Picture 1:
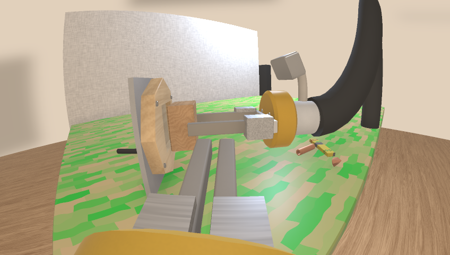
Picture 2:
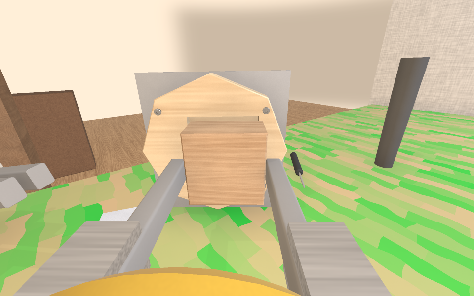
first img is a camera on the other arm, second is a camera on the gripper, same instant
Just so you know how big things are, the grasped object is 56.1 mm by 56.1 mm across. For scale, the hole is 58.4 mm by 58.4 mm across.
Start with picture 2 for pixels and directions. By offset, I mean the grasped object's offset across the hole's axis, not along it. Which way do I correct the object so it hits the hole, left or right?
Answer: left
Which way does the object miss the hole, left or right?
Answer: right
